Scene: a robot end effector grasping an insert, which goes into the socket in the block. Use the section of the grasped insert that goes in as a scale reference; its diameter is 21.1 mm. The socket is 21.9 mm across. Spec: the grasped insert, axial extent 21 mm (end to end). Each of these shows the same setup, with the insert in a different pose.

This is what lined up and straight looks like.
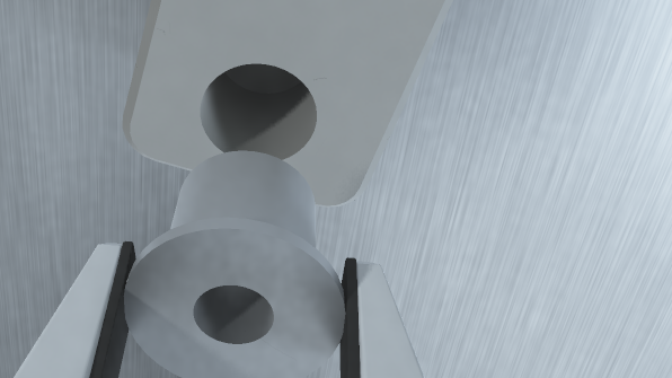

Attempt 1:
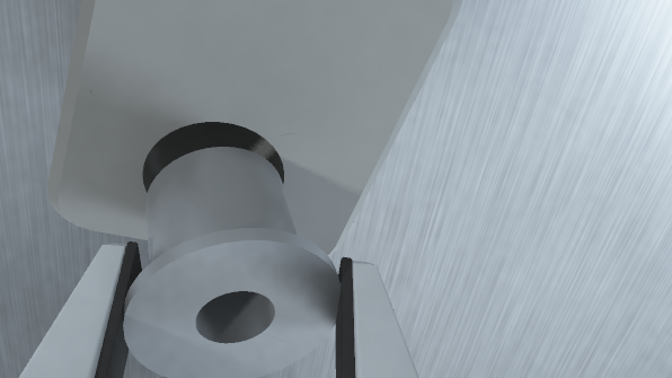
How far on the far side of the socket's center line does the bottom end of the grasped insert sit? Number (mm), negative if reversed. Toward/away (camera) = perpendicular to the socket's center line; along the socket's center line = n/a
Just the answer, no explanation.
2
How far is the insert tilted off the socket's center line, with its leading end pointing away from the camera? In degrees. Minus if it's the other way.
0
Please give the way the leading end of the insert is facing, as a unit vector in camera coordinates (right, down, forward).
[-0.17, -0.54, 0.82]

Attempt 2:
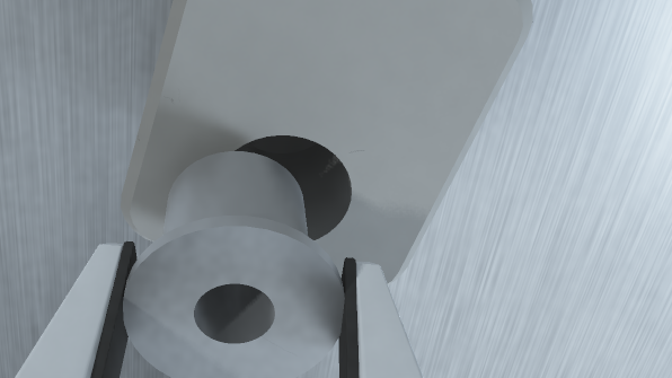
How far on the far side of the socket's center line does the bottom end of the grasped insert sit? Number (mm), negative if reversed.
0
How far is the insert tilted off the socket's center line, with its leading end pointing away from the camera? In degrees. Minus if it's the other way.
1
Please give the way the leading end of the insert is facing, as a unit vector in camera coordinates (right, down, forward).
[-0.02, -0.44, 0.90]

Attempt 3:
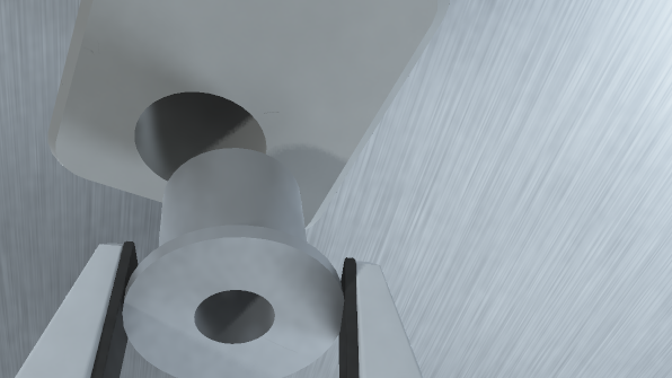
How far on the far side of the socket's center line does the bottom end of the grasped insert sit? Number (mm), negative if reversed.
1
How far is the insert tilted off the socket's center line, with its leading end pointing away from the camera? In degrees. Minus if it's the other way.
5
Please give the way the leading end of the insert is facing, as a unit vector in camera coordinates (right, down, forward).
[-0.04, -0.52, 0.86]
